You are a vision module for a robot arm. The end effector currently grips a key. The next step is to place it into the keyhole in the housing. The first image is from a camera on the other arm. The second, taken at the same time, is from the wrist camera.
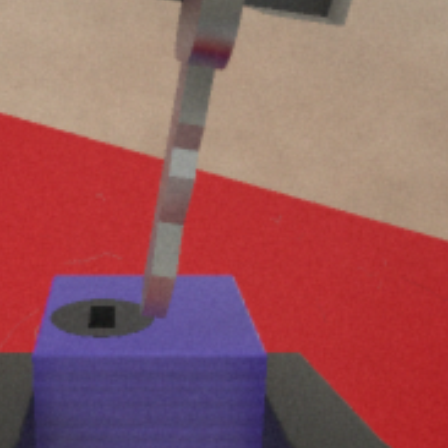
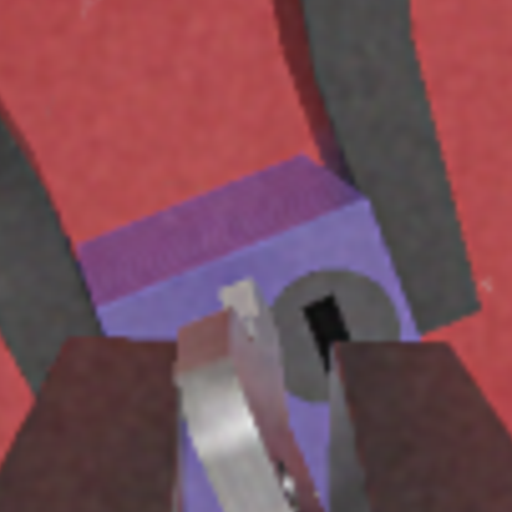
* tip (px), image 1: (152, 313)
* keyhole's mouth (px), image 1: (102, 317)
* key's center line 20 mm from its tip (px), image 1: (183, 144)
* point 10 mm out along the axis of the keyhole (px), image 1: (101, 241)
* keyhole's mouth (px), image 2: (331, 336)
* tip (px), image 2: (248, 300)
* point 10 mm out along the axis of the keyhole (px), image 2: (356, 365)
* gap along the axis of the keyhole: 3 mm
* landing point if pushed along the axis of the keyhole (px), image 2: (242, 292)
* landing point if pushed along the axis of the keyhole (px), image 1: (152, 339)
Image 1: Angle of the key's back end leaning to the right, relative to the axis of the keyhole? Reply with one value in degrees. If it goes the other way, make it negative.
+9
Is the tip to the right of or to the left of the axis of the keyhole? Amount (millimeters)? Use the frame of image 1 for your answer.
right, 6 mm
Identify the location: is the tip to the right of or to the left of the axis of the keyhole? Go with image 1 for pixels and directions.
right
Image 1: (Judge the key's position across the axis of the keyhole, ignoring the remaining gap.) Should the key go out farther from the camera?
Yes
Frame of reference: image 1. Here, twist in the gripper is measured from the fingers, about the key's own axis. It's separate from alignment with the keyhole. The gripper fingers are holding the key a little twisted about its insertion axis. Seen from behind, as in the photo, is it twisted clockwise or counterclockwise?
Counterclockwise
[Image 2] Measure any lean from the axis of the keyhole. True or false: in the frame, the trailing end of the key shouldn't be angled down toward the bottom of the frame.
True
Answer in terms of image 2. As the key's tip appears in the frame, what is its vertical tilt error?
Tip tilted up
